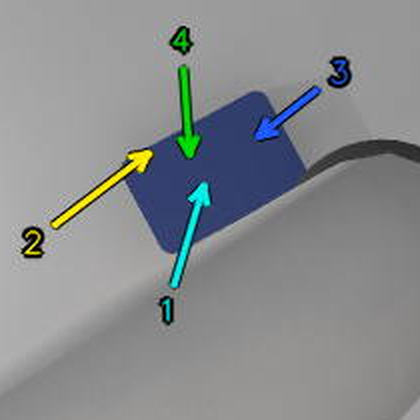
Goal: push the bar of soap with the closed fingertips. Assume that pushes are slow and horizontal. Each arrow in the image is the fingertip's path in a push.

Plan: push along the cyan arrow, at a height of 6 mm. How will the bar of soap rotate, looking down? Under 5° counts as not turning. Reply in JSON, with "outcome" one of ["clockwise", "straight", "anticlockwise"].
{"outcome": "clockwise"}
